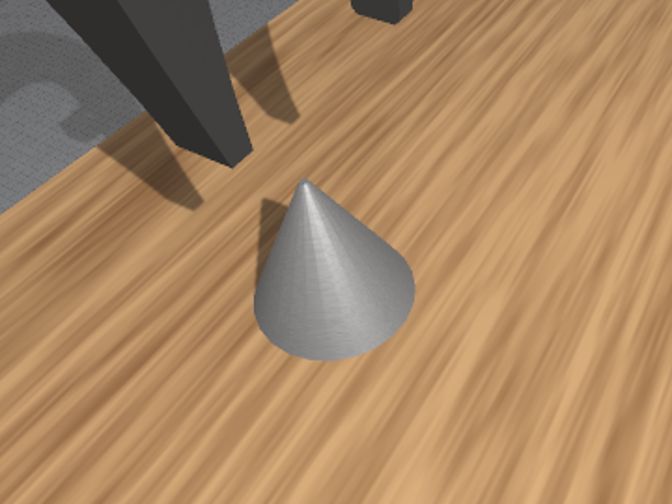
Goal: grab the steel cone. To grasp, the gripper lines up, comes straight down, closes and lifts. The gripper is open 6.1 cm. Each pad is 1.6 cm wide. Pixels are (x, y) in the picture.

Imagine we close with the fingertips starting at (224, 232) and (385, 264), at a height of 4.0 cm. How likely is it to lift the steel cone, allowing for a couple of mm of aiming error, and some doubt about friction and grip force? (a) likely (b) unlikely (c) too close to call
c
